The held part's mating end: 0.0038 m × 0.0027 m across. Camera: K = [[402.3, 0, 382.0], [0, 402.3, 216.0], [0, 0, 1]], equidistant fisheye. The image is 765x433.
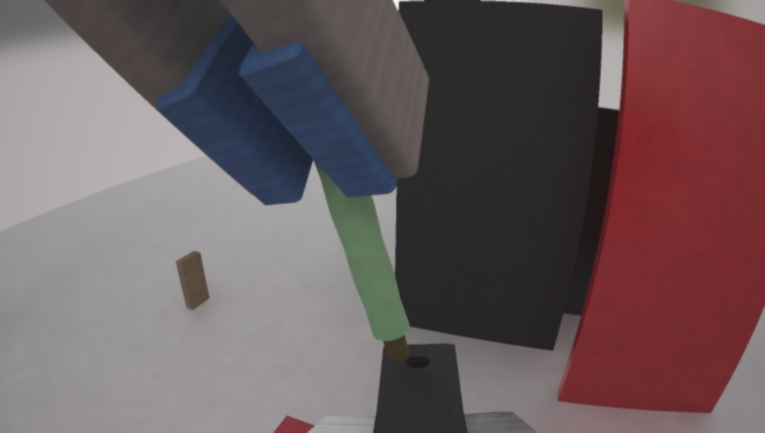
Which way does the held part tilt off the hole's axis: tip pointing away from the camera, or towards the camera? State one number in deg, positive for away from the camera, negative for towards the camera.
5

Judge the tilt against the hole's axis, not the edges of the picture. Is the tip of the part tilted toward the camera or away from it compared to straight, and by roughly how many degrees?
Away from the camera, 5°

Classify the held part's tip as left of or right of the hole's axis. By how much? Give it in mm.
Left, 3.2 mm

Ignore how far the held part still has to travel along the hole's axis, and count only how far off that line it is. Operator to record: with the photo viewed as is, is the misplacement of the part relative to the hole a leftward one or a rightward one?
Leftward

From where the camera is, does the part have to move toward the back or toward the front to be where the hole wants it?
back

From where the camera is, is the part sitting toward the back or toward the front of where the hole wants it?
front

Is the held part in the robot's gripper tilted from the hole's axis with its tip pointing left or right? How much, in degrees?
Right, 11 deg

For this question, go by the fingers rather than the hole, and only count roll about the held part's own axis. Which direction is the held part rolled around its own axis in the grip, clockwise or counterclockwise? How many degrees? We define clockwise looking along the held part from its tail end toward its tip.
Counterclockwise, 17 deg

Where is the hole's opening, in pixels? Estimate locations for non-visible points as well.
[417, 361]

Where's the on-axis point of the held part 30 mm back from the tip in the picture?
[350, 202]

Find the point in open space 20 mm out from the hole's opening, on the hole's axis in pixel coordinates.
[415, 263]

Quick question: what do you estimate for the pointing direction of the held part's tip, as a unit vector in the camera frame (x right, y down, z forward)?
[0.25, 0.88, 0.42]

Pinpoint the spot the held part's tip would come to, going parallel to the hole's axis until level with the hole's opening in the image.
[400, 366]

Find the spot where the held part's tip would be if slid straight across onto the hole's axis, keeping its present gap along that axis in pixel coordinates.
[417, 351]

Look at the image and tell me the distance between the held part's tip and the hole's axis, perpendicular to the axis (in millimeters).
3.4 mm
